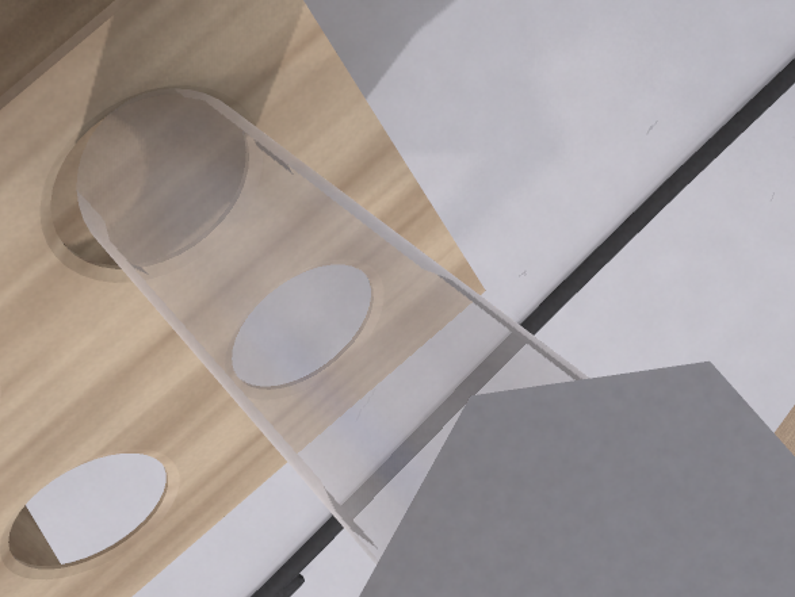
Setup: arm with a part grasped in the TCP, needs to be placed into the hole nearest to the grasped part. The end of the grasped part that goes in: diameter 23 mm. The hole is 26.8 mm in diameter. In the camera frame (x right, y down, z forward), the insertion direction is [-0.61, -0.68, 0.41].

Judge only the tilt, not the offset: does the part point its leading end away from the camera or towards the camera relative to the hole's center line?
away

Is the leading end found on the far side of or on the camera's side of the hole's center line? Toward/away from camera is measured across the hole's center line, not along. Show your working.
Leading end at (170, 179), hole at (158, 189)
Gap along the axis ≈ 3.3 mm
Pushed straight in, it lands at (157, 163)
Its miss has a component of 21.3 px towards the camera
Scale that way ≈ 5.94 px/mm
Offset = 21.3 / 5.94 = 3.6 mm
Answer: camera's side
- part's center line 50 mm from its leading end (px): (371, 368)
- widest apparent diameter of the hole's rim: 213 px
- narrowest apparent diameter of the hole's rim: 155 px
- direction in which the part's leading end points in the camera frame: [-0.58, -0.49, 0.66]
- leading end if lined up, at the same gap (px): (170, 205)
